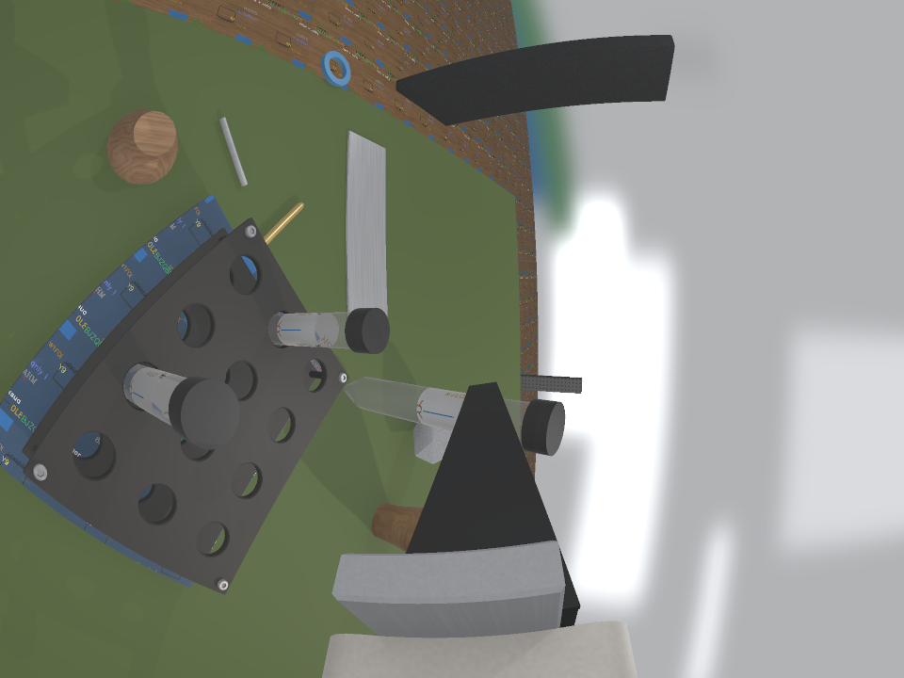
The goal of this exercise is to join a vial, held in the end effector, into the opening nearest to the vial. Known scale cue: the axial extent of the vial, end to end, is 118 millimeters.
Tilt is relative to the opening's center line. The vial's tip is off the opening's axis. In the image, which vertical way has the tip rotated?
Up
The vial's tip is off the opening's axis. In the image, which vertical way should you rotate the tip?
Down
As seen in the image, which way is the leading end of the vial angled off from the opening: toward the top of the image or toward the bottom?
top
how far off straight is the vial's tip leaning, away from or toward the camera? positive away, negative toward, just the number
+10°
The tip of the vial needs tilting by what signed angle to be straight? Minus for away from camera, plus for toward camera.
+10°
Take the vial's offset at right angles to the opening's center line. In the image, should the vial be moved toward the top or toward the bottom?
Top
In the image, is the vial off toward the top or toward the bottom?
Bottom
